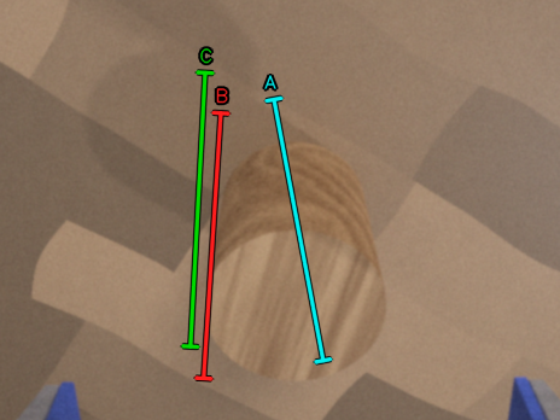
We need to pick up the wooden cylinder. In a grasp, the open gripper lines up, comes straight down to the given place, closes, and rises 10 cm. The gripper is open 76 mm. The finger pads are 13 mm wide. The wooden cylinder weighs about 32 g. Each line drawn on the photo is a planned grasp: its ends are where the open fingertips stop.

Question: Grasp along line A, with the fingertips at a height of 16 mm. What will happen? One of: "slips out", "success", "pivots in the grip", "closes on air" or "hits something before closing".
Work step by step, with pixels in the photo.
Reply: Open fingertips: (273, 99) and (323, 360)
Way in: clear.
The fingers overlap it by 29 mm from their tips.
Width at the pads: 37 mm
Once gripped, the pads press on it head-on.
Weight: about 32 g
Center of mass: (294, 252), 2 mm horizontally from the middle of where it's gripped
The pads can hold that.
Answer: success
